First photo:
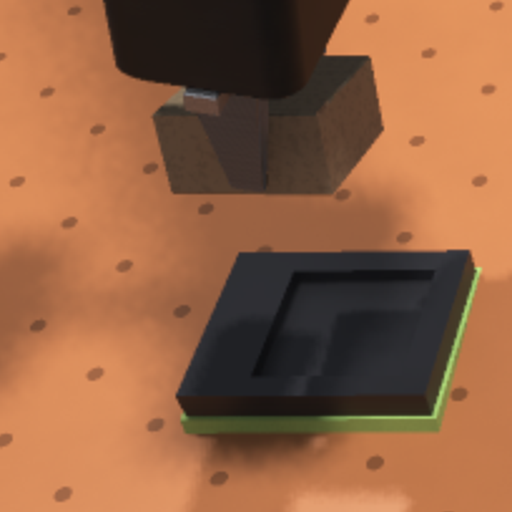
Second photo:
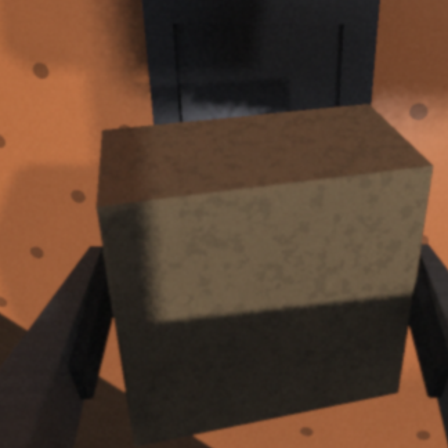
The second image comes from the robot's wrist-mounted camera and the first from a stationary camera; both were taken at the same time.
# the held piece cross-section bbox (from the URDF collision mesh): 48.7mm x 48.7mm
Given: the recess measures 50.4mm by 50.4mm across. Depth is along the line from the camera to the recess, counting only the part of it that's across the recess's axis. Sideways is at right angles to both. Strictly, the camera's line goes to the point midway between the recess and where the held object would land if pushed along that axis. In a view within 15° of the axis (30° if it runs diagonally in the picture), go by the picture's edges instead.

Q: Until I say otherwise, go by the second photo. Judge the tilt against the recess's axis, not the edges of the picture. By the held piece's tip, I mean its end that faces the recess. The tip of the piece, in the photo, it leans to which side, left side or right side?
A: left
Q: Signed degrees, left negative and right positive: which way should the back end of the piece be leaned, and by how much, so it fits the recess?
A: -16°
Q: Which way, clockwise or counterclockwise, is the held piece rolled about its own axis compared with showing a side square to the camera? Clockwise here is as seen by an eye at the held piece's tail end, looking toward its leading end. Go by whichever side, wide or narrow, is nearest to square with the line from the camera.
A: clockwise
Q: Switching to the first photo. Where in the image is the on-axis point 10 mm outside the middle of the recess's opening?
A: (336, 299)
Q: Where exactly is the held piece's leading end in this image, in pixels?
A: (282, 162)
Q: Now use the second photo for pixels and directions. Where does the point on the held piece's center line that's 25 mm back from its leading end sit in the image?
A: (274, 317)
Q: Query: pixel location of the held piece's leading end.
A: (243, 226)
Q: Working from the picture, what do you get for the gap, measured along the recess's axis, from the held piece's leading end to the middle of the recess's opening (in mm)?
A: 67.0 mm
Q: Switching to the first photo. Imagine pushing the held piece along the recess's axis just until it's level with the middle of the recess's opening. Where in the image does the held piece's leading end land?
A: (345, 320)
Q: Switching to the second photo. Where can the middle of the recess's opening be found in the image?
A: (258, 103)
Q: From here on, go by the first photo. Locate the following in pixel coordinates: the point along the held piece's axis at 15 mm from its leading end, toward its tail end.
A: (271, 115)
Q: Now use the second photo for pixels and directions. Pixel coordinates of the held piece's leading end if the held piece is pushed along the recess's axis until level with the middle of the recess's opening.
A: (259, 103)
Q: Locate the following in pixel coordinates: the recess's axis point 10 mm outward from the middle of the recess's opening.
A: (256, 116)
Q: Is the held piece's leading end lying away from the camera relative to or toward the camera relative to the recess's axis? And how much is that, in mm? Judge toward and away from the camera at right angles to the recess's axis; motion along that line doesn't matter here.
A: toward, 0.1 mm
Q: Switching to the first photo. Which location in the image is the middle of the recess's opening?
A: (345, 321)
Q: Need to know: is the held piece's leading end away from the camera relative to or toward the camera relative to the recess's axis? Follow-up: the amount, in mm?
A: away, 0.5 mm
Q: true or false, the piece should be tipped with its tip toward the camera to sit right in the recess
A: false
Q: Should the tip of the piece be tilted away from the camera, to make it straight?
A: Yes
